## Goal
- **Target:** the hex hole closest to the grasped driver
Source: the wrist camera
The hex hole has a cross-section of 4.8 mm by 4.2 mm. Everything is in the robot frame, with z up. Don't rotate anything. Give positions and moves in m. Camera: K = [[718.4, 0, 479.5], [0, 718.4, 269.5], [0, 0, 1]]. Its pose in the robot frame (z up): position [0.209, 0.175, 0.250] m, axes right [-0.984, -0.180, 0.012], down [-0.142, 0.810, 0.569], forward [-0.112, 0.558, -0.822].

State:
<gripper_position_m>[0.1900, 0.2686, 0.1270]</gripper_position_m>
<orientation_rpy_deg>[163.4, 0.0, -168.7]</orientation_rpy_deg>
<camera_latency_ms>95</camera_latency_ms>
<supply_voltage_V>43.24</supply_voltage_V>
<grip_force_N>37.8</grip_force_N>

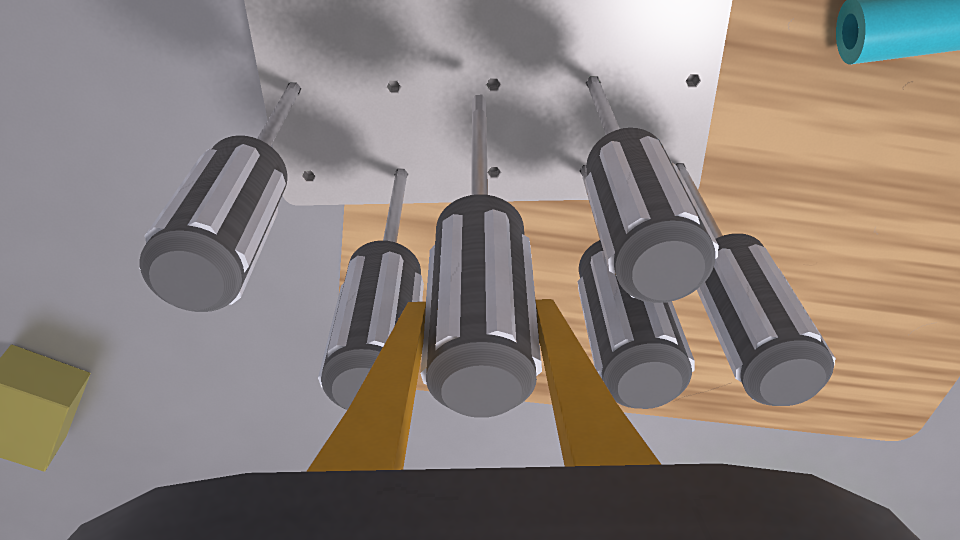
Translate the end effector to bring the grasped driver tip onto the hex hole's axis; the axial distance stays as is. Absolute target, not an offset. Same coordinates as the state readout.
[0.1845, 0.2705, 0.1270]
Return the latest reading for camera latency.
95 ms
